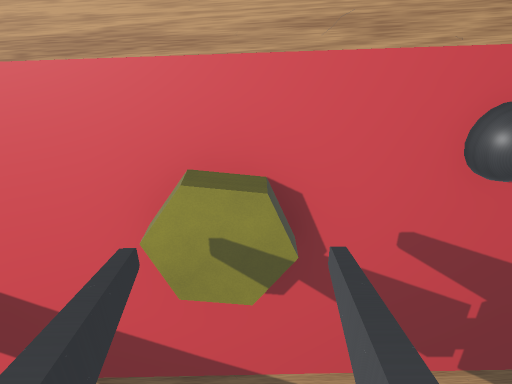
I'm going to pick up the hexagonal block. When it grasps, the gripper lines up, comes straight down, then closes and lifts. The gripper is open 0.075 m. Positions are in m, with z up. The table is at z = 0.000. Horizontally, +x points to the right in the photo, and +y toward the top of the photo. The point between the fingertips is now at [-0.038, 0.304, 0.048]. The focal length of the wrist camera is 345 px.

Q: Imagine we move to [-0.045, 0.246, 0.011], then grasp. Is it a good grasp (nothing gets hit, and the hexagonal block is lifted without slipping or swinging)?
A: No

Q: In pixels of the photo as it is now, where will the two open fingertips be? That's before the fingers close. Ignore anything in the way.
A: [160, 301] and [294, 300]
